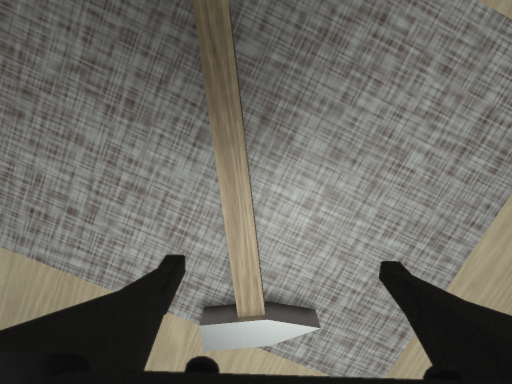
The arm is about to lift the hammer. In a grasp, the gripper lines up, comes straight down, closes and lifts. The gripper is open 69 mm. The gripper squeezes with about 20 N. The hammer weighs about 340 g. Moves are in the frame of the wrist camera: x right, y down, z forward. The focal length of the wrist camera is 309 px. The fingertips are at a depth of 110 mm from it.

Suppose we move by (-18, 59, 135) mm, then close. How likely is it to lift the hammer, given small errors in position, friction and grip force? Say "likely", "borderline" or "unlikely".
likely

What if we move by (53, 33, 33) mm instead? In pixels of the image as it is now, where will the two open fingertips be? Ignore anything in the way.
(315, 317) and (464, 322)

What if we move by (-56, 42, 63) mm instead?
(112, 311) and (235, 315)
